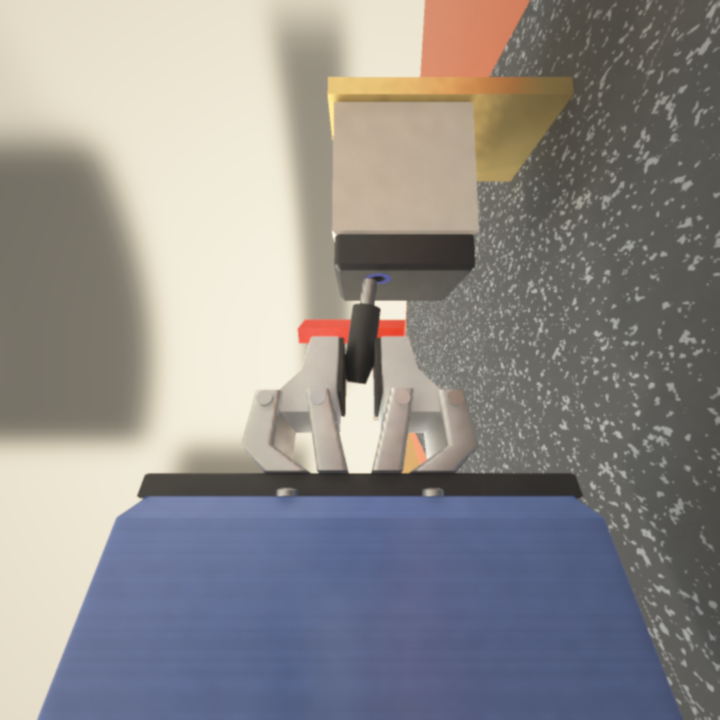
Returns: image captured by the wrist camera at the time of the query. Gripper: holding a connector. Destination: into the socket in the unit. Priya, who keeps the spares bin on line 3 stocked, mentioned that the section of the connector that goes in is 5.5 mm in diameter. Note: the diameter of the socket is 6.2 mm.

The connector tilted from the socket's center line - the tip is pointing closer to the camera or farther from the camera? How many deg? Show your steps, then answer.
If it were straight, the connector would be seen about 68° from end-on
It's seen about 68° from end-on
Its back end leans 68 - 68 = 0°
Answer: 0°
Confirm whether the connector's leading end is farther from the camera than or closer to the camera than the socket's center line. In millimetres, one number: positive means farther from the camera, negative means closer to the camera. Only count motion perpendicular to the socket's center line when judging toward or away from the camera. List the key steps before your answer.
Tip at [370, 279], socket at [377, 278]
Gap along the axis ≈ 3.1 mm
Pushed straight in, it lands at [370, 271]
Its miss has a component of 7.5 px closer to the camera
Scale that way ≈ 1.06 px/mm
Offset = 7.5 / 1.06 = 7.1 mm
Answer: -7.1
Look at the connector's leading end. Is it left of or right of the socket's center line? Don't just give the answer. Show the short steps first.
Tip at [370, 279], socket at [377, 278]
Gap along the axis ≈ 3.1 mm
Pushed straight in, it lands at [370, 271]
Its miss has a component of 7.3 px left
Scale that way ≈ 2.59 px/mm
Offset = 7.3 / 2.59 = 2.8 mm
Answer: left
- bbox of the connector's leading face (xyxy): [365, 277, 375, 281]
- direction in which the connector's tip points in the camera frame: [0.13, -0.99, 0.10]
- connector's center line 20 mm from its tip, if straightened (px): [370, 332]
